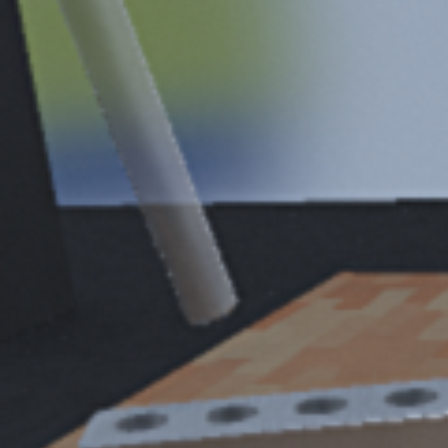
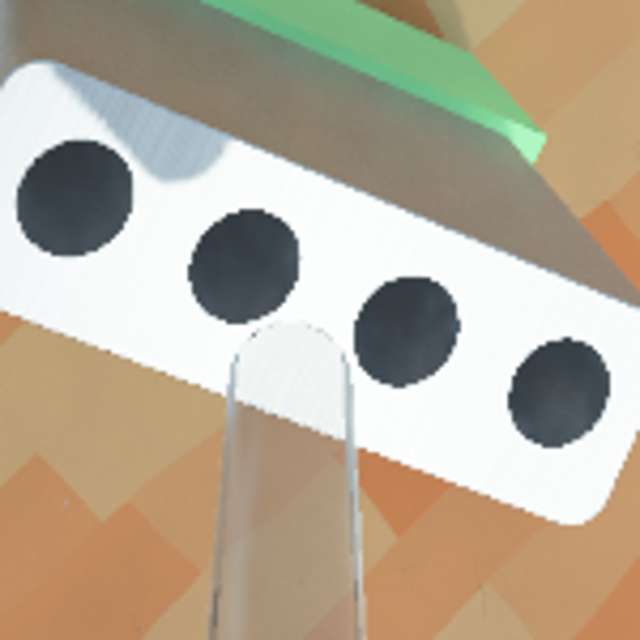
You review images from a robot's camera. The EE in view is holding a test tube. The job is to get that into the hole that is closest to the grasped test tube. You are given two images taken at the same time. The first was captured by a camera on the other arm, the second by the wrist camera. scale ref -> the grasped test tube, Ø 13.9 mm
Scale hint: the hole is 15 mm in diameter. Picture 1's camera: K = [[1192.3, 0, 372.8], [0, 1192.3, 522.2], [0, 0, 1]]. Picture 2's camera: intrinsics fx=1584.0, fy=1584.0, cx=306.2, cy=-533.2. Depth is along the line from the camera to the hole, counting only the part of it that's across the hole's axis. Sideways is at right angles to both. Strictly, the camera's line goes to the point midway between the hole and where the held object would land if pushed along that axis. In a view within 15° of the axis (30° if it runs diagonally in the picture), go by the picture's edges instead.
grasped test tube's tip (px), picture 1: (212, 312)
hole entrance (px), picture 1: (231, 414)
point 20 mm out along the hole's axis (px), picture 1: (220, 342)
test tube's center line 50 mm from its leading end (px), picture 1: (138, 125)
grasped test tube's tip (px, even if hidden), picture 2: (290, 378)
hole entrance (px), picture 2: (245, 266)
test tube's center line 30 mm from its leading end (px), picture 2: (287, 564)
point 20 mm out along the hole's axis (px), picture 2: (279, 353)
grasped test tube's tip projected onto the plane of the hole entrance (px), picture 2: (241, 254)
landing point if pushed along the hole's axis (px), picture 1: (227, 413)
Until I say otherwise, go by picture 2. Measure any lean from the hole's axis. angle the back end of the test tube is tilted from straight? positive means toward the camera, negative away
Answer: +6°
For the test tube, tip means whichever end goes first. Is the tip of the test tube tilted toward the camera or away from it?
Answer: away
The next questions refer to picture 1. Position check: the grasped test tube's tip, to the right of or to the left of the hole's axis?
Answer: left
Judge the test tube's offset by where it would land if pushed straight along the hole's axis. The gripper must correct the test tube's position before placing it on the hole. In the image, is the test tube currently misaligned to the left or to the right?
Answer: To the left
